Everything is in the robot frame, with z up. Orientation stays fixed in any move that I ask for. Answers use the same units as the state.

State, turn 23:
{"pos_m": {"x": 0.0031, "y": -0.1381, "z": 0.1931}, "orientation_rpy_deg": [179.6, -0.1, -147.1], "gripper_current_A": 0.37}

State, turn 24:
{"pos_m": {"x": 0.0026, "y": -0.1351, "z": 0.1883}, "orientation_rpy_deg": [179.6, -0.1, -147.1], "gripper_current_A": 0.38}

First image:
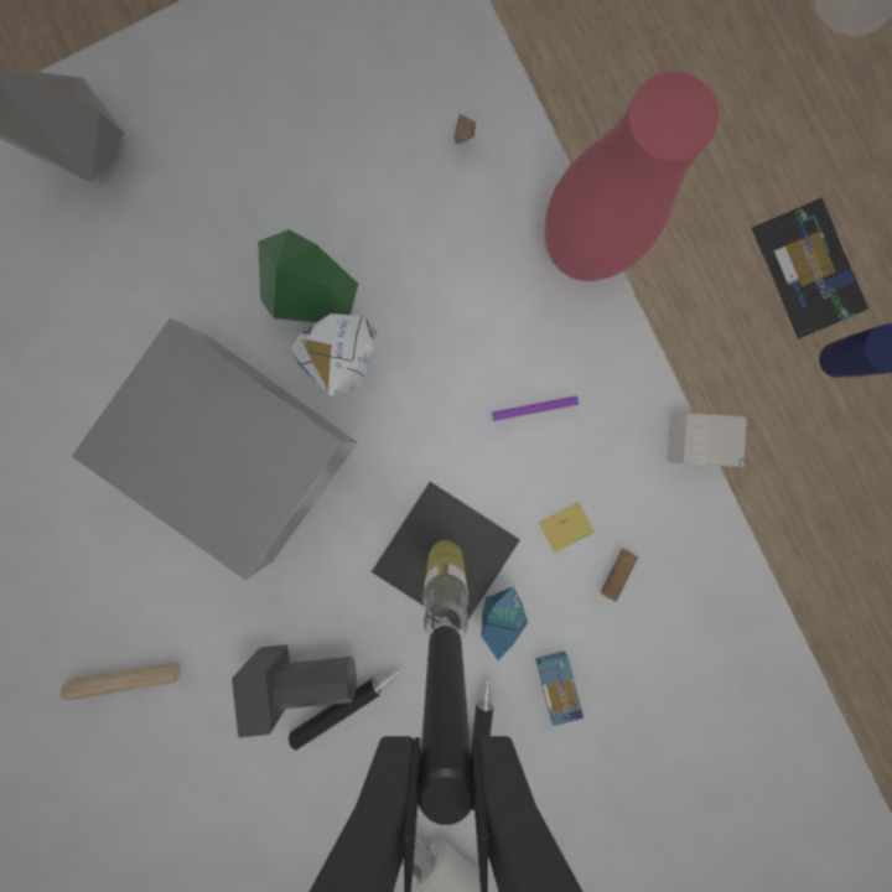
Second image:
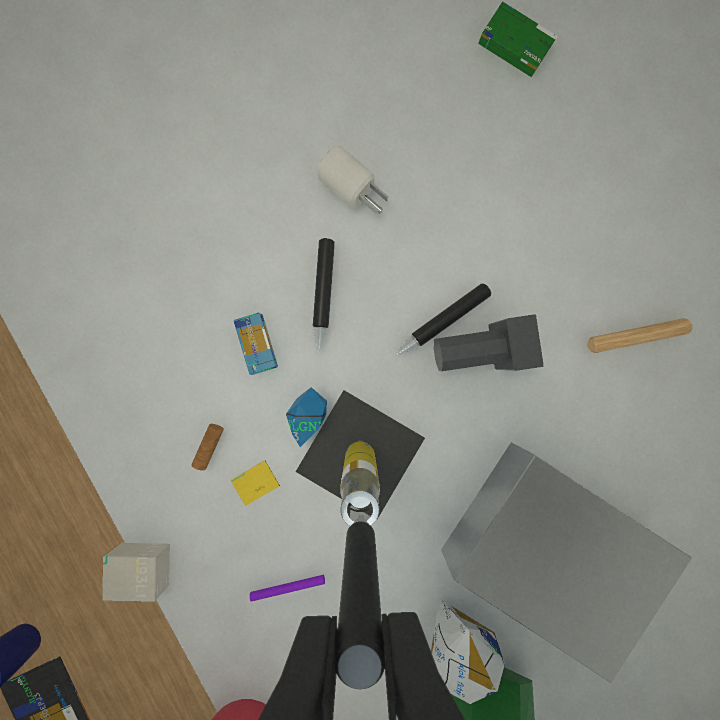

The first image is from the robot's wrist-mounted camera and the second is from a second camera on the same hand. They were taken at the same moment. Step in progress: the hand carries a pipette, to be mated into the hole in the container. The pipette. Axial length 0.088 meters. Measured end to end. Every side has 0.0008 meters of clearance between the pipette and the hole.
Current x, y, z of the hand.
{"x": 0.0026, "y": -0.1351, "z": 0.1883}
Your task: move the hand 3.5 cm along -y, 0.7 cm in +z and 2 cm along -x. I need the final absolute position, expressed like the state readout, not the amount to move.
{"x": -0.0174, "y": -0.1701, "z": 0.1953}
